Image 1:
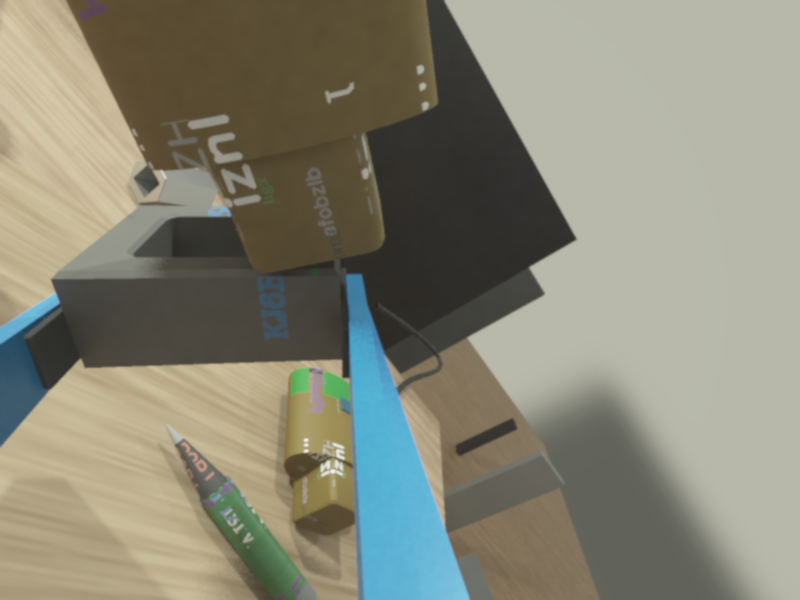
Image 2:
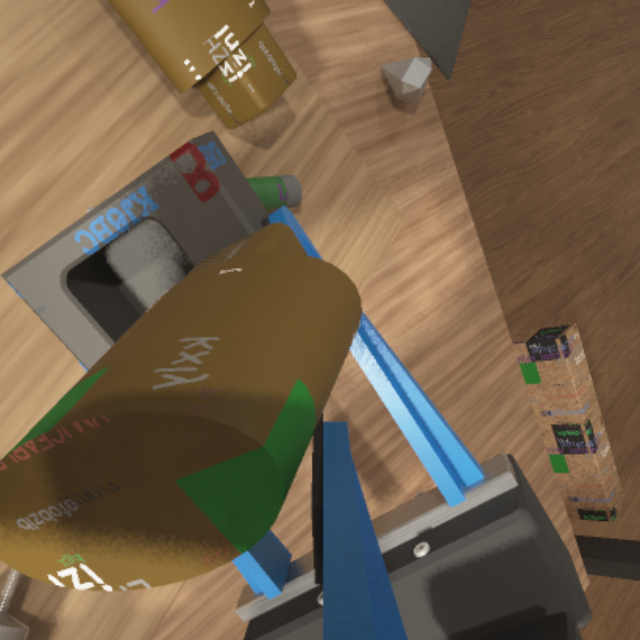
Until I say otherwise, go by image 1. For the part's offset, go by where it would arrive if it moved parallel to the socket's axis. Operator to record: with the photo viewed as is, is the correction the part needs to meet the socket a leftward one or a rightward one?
Leftward
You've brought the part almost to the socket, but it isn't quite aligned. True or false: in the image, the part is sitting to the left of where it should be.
False
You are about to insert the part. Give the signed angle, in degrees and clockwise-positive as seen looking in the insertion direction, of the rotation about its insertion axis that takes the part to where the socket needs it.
-2.6°
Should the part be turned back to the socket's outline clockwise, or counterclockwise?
counterclockwise
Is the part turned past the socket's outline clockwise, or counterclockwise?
clockwise
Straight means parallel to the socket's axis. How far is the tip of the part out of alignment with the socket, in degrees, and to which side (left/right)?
13.6 degrees, right
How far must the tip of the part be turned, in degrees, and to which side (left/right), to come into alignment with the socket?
13.6 degrees, left
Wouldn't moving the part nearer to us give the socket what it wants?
No
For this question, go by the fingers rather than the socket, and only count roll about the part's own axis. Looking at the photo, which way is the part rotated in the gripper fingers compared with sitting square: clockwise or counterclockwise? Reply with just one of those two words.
counterclockwise
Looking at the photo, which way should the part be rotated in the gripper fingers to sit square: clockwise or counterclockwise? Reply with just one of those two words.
clockwise
